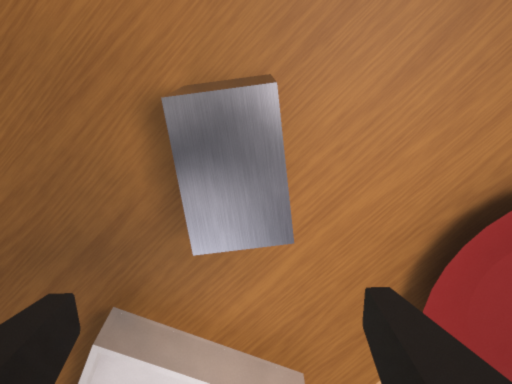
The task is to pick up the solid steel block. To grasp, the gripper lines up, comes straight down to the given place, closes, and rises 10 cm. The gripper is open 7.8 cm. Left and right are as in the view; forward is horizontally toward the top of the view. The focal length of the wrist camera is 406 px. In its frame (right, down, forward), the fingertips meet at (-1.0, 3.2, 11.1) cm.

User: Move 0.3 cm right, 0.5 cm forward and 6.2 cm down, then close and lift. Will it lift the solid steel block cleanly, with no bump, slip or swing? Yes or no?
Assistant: No
